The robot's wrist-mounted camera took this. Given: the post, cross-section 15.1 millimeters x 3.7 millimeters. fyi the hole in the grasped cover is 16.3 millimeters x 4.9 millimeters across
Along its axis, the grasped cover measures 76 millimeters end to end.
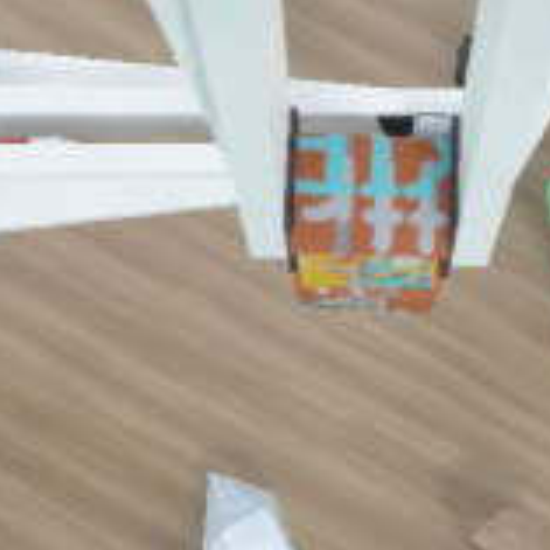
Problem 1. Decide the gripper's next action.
Move the grasped cover 16.2 mm right and 29.4 mm up in the image. Then slide it straight on.

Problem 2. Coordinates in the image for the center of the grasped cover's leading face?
(367, 278)

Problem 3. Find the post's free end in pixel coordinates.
(456, 121)

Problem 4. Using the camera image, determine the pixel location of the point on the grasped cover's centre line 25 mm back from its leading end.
(368, 257)

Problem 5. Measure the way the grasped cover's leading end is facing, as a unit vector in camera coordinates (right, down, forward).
[-0.07, 0.14, 0.99]

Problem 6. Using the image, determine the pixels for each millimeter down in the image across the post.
5.3

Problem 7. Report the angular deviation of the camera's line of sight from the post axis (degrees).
14

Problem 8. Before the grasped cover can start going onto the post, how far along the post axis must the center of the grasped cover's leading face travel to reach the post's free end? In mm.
Can't tell exactly when looking along the axis: roughly 0 to 13 mm. A look from the side would help.

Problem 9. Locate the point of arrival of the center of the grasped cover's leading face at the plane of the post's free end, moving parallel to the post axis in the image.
(367, 280)

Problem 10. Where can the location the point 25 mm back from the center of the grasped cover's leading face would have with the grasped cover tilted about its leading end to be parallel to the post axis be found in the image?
(368, 258)
